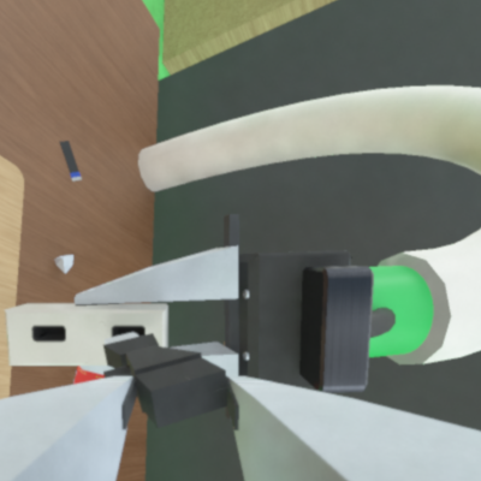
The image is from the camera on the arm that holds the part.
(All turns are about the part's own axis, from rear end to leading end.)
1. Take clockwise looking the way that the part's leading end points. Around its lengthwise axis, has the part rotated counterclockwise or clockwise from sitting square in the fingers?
Counterclockwise

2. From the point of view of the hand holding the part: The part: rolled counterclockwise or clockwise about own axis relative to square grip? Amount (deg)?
Counterclockwise, 10°

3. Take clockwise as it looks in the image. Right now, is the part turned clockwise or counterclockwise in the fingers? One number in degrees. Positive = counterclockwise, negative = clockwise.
10

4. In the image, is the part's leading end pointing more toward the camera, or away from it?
Away
